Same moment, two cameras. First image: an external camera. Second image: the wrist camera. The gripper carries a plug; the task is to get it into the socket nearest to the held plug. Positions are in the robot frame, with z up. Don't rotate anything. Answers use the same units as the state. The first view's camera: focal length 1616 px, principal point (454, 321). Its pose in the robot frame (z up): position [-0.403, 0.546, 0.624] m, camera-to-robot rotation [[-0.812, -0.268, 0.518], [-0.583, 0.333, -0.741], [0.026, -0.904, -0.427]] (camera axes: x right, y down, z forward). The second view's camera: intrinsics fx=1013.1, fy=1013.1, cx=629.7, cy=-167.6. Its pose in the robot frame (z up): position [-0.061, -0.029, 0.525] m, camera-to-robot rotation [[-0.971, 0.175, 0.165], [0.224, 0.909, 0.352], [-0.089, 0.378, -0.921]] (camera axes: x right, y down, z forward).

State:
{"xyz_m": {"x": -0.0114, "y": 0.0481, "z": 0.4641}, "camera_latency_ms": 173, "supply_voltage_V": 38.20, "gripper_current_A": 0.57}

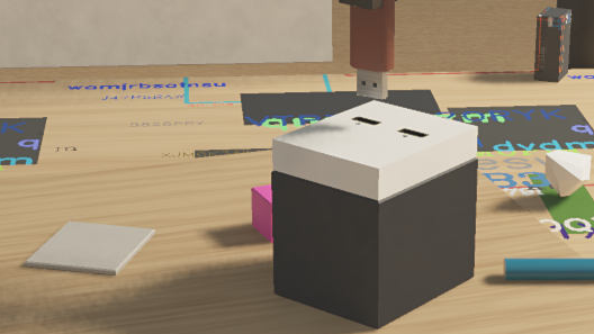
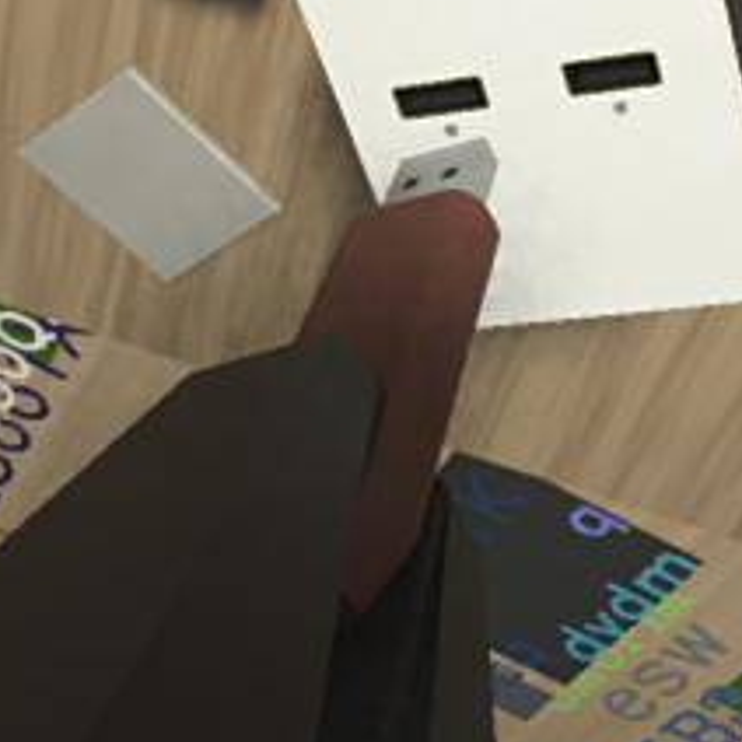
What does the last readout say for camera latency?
173 ms
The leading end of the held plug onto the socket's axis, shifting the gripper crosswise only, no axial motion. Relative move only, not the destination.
{"x": 0.0041, "y": -0.0015, "z": 0.0000}
